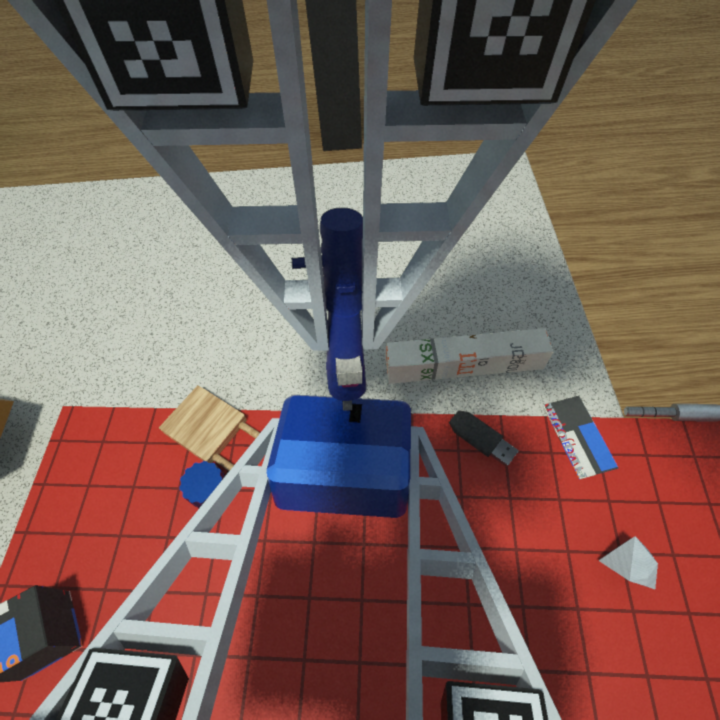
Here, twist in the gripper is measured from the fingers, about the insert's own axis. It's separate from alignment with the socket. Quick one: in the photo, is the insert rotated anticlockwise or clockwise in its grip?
It's rotated anticlockwise in its grip.
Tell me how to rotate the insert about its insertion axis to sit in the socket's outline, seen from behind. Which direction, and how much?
Clockwise, 12 degrees
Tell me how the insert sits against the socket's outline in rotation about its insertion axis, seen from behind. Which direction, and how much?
Counterclockwise, 12 degrees
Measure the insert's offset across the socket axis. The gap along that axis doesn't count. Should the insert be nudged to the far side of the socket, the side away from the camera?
No
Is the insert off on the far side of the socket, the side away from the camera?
Yes
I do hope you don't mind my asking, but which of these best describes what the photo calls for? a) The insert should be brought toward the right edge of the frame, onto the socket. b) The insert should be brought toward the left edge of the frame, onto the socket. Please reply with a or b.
a
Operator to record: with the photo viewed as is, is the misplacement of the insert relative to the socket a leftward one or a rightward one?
Leftward
